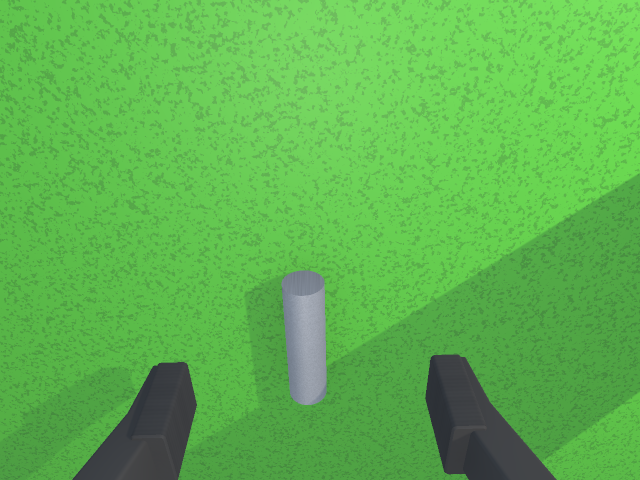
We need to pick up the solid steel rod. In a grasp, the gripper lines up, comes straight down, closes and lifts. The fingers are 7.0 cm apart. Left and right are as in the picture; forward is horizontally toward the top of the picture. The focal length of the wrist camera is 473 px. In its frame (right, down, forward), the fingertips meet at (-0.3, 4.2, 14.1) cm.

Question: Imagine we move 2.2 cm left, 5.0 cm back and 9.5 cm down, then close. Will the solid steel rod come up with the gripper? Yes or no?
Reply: Yes
